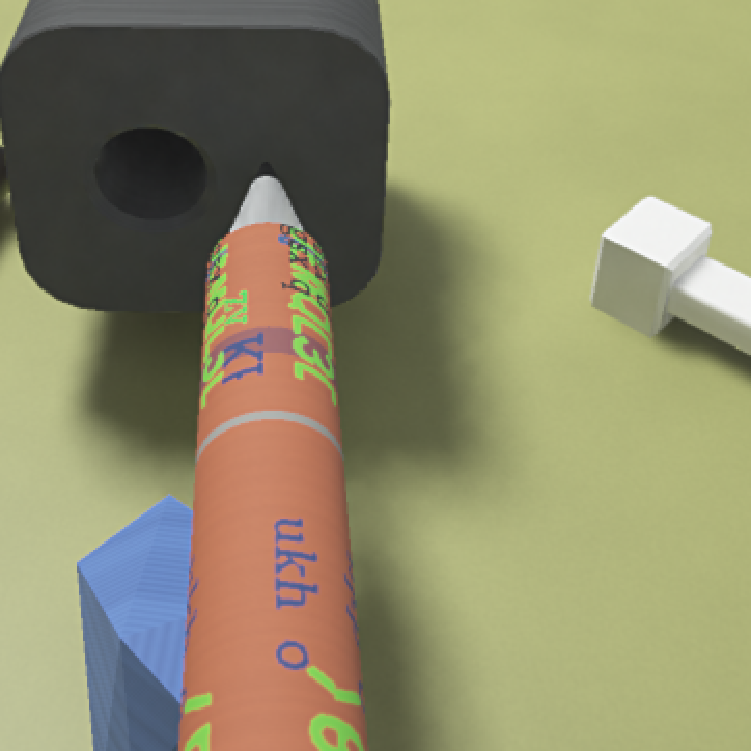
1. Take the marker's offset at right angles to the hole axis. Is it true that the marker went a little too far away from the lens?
No

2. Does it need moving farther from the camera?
Yes.

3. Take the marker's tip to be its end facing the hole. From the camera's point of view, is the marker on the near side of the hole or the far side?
The near side.

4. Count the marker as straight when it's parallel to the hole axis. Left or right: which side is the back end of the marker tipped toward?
Right

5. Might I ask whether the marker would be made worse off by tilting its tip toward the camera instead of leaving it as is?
No

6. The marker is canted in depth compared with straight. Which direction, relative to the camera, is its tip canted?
Away from the camera

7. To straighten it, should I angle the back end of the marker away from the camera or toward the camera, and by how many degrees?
Away from the camera, 3 degrees

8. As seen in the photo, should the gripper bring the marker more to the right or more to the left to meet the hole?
It should bring it more to the left.
